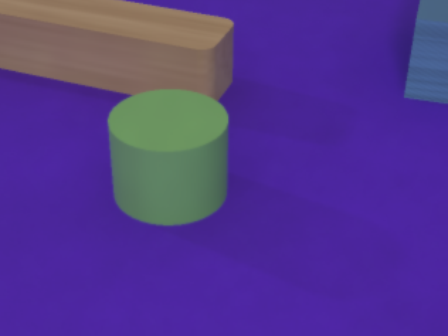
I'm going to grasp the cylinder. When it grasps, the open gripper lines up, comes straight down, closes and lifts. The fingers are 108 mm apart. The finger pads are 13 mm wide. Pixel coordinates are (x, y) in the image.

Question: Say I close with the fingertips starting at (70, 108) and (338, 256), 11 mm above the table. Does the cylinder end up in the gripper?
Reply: Yes
